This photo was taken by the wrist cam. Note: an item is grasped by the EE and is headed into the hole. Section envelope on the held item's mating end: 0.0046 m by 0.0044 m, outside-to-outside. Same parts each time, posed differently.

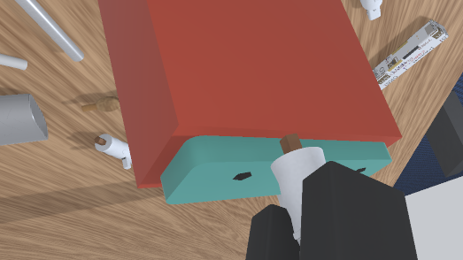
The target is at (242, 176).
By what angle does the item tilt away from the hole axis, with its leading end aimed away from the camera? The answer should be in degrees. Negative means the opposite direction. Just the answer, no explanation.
-2
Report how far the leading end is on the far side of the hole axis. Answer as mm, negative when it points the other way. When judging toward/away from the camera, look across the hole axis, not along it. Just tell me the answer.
-16
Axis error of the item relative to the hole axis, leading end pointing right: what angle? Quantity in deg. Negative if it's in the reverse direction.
-1
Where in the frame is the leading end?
(289, 137)
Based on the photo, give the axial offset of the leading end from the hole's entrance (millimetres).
0 mm

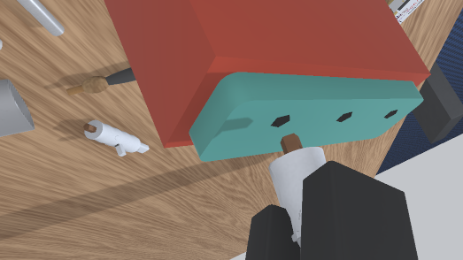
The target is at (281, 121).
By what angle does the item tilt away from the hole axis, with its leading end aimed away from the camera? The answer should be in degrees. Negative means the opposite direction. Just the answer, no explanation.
1
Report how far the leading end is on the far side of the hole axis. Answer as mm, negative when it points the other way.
-2
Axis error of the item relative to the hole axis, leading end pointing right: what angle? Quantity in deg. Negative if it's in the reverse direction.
5
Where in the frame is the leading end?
(288, 137)
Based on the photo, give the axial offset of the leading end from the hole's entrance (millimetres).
5 mm

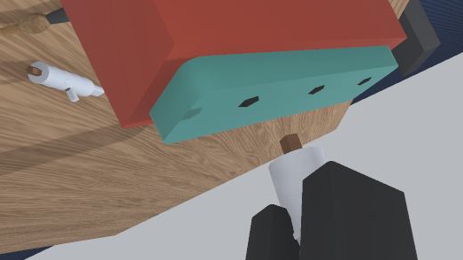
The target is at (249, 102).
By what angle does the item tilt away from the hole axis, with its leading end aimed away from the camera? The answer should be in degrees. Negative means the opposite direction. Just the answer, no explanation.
12
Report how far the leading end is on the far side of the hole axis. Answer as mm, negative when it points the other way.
2
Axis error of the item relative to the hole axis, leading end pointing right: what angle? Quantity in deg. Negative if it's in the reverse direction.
6
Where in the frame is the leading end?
(289, 137)
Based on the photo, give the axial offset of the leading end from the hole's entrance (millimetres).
11 mm

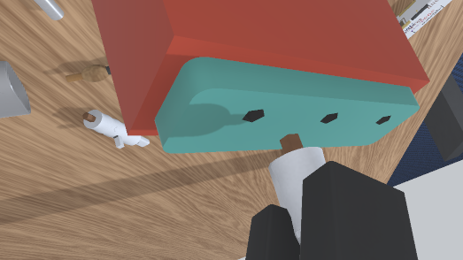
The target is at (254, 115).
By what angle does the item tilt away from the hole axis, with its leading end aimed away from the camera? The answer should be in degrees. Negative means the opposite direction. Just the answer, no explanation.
-1
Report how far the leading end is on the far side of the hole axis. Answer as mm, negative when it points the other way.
5
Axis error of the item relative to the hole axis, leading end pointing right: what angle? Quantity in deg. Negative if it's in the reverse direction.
1
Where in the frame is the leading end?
(289, 137)
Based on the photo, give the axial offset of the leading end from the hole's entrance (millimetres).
6 mm
